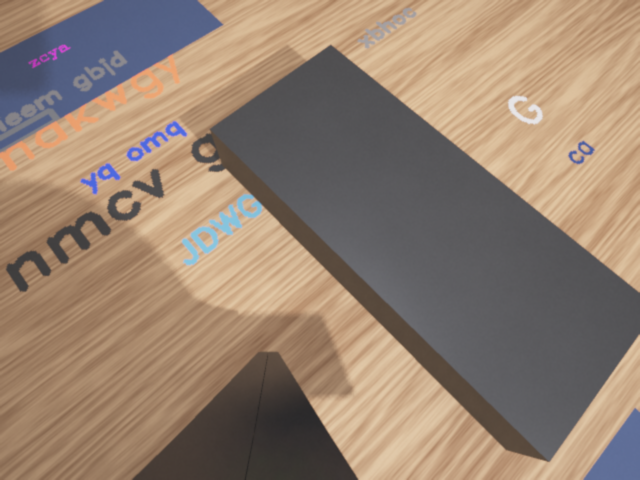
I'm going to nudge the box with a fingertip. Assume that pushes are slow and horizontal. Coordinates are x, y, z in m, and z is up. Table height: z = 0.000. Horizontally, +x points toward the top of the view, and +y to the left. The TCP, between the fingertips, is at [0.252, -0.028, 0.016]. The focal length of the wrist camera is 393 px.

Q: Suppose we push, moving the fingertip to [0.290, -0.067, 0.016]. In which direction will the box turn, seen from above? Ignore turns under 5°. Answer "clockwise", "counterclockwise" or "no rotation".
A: no rotation
